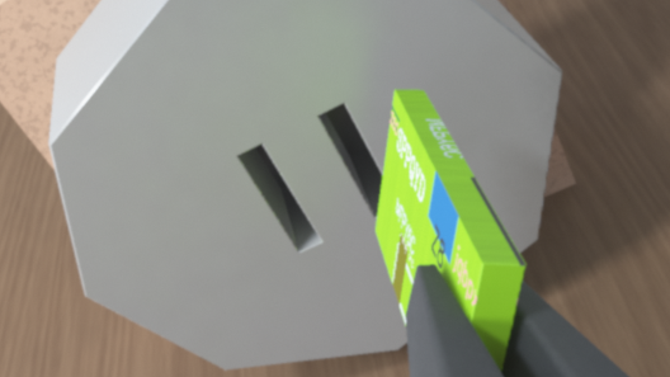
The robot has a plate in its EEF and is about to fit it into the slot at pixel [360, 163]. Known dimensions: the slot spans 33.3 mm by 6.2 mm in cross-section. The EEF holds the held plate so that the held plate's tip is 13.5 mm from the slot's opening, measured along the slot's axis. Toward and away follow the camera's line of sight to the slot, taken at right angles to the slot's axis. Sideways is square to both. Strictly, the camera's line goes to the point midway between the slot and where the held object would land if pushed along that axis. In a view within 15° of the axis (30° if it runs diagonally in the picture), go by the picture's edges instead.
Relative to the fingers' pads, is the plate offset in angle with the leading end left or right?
right
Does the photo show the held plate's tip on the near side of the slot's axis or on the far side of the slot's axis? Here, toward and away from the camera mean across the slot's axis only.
near side
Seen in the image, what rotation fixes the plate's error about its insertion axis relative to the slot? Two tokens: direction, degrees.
anticlockwise 30
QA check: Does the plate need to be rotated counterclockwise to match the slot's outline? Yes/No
Yes
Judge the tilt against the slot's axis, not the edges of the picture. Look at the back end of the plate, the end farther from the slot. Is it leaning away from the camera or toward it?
Toward it
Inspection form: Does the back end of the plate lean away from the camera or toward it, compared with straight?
The back end leans 11° toward the camera.
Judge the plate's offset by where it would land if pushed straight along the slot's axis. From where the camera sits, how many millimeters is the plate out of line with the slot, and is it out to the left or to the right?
7.3 mm, to the right
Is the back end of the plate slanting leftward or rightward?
It slants leftward.
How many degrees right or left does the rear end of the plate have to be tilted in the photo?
2° right.
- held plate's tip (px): (398, 162)
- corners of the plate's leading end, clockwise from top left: (394, 88), (423, 89), (402, 231), (375, 229)
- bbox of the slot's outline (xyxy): [318, 103, 399, 217]
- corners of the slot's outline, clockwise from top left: (318, 116), (344, 103), (399, 207), (375, 217)
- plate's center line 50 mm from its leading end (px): (454, 294)
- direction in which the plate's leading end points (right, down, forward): [0.11, -0.44, 0.89]
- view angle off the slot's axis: 37°
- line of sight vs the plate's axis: 27°
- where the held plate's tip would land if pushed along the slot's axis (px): (381, 129)
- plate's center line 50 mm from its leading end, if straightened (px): (482, 330)
